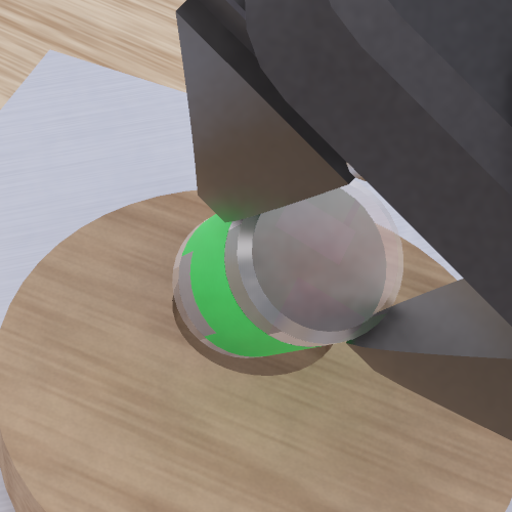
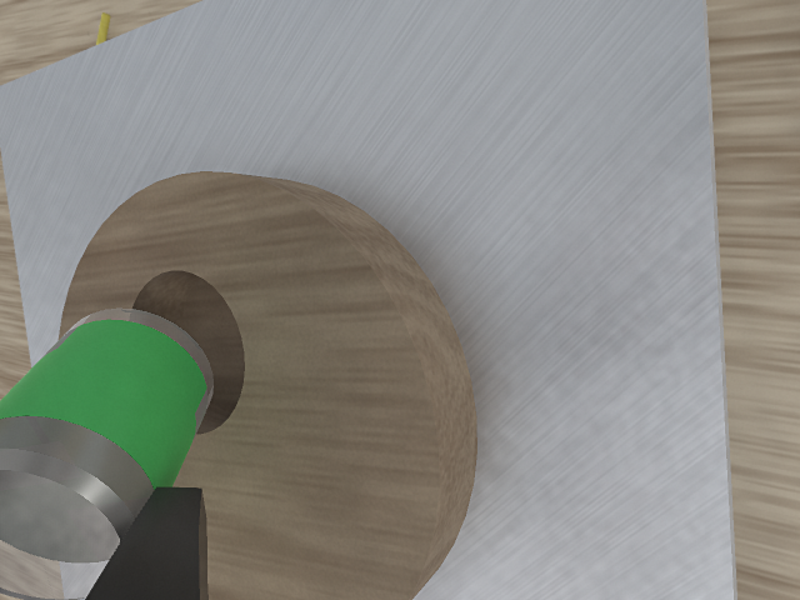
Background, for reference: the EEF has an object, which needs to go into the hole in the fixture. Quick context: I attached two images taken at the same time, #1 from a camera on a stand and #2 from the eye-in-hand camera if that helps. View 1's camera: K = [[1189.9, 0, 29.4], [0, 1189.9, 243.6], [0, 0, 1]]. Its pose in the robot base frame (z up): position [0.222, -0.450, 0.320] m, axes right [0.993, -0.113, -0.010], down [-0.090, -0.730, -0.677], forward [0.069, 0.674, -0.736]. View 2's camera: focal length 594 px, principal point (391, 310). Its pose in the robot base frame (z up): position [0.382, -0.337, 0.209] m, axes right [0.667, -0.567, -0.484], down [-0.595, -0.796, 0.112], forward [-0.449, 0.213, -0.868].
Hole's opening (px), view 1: (255, 308)
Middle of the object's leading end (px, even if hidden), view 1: (240, 284)
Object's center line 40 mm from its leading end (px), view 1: (315, 257)
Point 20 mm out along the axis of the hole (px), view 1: (268, 246)
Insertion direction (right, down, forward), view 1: [0.01, 0.68, 0.74]
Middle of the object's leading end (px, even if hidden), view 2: (141, 369)
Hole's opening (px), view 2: (182, 353)
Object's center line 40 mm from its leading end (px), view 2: (41, 517)
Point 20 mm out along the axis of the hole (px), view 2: (98, 371)
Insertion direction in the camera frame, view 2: [0.48, -0.11, 0.87]
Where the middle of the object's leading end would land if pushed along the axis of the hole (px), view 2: (171, 362)
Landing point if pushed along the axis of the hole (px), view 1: (236, 308)

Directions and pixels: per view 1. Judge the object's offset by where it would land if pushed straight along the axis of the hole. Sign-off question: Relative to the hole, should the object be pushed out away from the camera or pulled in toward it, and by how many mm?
Out away from the camera, 1.2 mm

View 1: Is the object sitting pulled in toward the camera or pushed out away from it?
Pulled in toward the camera, 1.2 mm.

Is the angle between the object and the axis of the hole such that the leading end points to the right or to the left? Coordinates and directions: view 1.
Left

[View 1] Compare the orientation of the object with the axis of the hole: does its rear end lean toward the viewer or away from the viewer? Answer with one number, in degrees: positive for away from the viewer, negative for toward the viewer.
-30.3

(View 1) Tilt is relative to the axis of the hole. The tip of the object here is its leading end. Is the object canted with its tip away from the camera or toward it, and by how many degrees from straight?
Tip away from the camera, 30.3°

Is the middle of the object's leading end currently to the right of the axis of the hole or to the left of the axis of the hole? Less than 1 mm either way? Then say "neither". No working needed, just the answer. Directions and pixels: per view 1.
Left

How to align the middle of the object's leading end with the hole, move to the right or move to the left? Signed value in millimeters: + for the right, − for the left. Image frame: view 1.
+4.1
